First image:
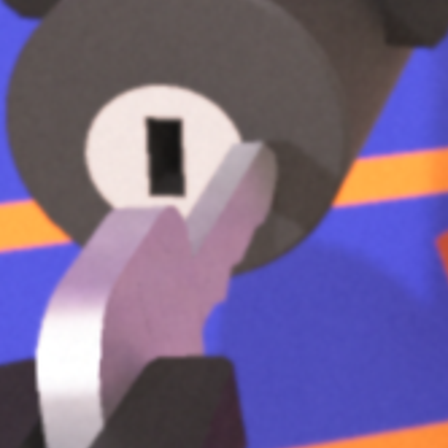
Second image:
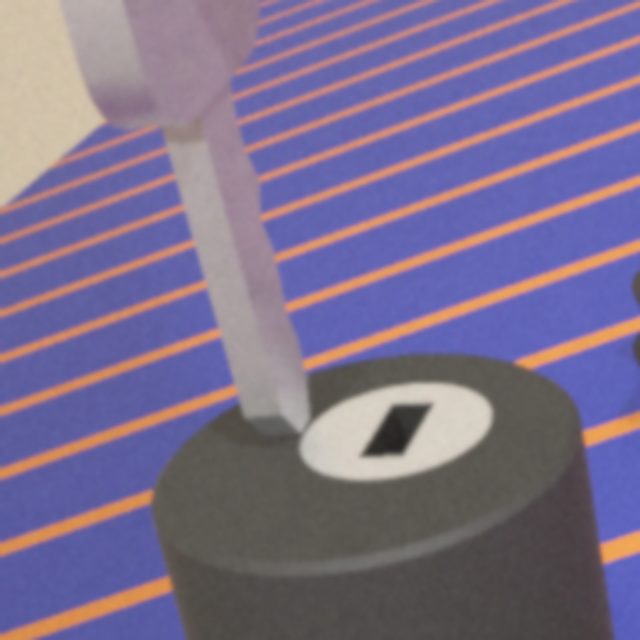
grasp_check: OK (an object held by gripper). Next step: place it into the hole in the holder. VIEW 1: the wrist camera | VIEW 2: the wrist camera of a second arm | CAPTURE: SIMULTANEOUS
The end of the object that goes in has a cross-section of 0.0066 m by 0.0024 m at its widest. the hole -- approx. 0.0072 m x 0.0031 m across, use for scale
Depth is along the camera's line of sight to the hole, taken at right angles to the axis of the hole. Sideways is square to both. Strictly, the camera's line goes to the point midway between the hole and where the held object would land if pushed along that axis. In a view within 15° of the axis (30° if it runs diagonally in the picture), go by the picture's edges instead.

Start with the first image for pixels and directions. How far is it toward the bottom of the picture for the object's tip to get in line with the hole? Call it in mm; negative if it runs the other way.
-0.8

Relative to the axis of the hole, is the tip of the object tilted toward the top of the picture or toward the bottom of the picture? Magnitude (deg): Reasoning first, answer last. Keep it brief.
Tip at [260, 165]
30 mm back along its center line: [156, 344]
If it were straight, that would be at [144, 351]
The difference has a component of 6.1 px toward the top of the picture
At about 13.15 px/mm, that's 6.1 / 13.15 = 0.5 mm
Its rear end leans asin(0.5 / 30) = 1° that way, so its tip points toward the bottom of the picture
Final answer: 1° down

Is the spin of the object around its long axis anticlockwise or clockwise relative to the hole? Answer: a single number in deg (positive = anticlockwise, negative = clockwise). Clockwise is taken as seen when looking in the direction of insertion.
+4
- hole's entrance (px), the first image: [165, 157]
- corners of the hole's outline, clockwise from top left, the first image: [144, 116], [182, 117], [186, 197], [148, 196]
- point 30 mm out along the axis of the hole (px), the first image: [29, 342]
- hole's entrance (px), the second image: [397, 429]
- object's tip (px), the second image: [287, 427]
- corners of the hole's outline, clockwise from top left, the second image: [392, 403], [435, 402], [403, 457], [358, 458]
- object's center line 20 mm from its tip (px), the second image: [216, 168]
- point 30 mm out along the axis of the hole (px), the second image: [315, 25]
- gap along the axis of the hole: 0.2 mm
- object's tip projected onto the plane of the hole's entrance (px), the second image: [288, 429]
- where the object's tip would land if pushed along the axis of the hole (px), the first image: [261, 164]
